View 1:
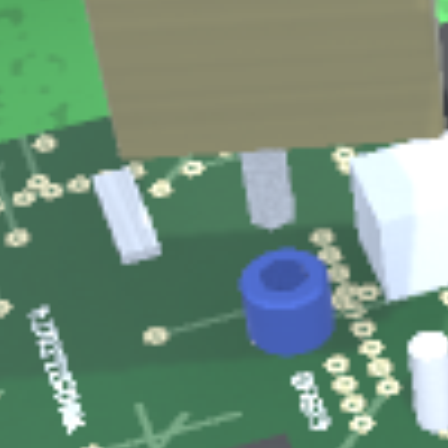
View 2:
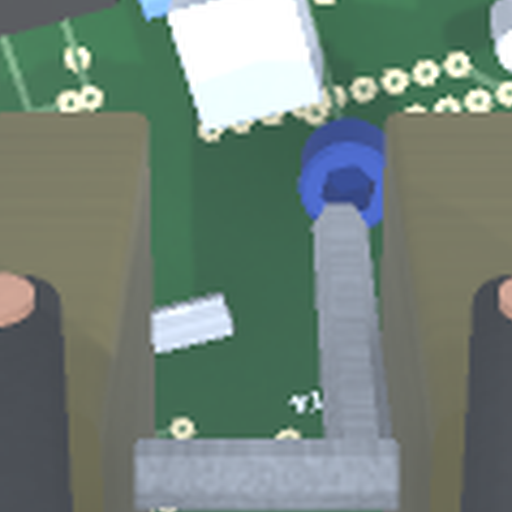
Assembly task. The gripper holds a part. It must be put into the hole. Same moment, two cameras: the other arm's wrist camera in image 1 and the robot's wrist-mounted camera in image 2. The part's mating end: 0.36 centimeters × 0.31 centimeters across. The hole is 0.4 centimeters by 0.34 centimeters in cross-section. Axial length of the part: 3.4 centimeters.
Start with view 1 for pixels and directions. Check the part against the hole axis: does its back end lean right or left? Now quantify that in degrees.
0 deg
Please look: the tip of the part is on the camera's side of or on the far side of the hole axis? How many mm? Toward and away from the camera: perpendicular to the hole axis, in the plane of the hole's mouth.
Far side, 0.6 mm
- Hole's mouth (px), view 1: x=283, y=275
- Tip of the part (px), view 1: x=272, y=215
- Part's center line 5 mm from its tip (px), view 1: x=265, y=166
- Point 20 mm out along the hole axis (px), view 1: x=252, y=72
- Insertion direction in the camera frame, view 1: [-0.02, 0.71, 0.71]
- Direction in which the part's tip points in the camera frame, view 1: [-0.02, 0.68, 0.73]
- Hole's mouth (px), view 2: x=348, y=190
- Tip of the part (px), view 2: x=339, y=224
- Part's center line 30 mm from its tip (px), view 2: x=359, y=448
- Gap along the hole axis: 5.7 mm
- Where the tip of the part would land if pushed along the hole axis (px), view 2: x=339, y=192
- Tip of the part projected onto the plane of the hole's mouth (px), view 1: x=281, y=270
